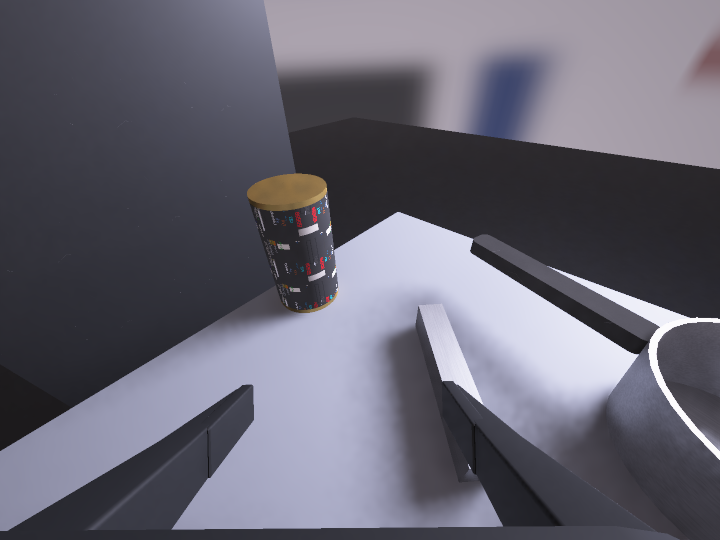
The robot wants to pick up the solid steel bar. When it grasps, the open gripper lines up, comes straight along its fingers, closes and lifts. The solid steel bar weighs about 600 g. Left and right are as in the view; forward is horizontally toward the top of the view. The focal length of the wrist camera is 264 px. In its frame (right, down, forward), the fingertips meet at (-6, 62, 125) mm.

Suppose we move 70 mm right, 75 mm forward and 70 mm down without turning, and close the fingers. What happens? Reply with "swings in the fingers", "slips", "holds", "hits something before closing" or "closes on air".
holds

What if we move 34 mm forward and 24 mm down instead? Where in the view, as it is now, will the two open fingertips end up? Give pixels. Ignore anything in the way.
(281, 364) and (422, 362)

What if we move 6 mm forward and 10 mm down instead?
(263, 399) and (436, 396)

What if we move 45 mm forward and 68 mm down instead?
(297, 383) and (413, 381)

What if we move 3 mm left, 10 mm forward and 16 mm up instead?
(245, 364) and (436, 360)
